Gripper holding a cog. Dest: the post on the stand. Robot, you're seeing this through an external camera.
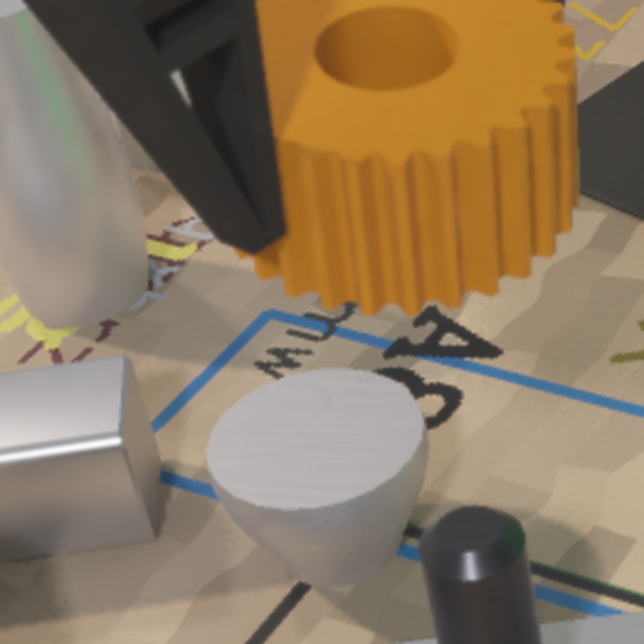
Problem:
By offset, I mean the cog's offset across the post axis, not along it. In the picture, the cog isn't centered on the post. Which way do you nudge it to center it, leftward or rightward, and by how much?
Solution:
Rightward, 0.6 mm
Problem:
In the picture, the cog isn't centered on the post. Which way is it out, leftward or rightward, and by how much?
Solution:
Leftward, 0.6 mm
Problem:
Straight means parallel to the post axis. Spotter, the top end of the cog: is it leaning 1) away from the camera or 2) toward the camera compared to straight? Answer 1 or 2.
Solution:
2
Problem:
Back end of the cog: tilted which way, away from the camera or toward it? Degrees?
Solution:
Toward the camera, 6°
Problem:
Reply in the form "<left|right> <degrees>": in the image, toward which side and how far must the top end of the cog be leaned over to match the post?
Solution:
left 4
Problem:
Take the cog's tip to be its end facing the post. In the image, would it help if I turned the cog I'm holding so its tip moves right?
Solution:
Yes
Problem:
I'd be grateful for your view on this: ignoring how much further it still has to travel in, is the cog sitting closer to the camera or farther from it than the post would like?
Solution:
closer
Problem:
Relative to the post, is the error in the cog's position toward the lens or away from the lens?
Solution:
Toward the lens
